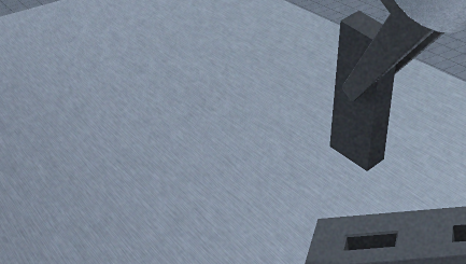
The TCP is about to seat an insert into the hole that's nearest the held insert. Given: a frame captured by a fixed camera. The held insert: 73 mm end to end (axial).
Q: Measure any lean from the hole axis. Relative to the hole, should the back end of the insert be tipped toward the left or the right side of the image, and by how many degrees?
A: Toward the left side, 11 degrees
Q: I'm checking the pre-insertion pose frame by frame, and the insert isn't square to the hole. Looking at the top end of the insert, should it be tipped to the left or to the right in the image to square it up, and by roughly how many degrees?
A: To the left, about 11°
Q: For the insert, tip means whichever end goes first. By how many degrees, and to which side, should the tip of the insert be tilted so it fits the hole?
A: 11° to the right
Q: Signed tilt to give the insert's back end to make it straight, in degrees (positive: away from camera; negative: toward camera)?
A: +18°
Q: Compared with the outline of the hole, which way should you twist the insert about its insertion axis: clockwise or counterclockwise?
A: Twist it counterclockwise.
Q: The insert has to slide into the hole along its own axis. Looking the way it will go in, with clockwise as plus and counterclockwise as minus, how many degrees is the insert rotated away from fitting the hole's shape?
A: +36°
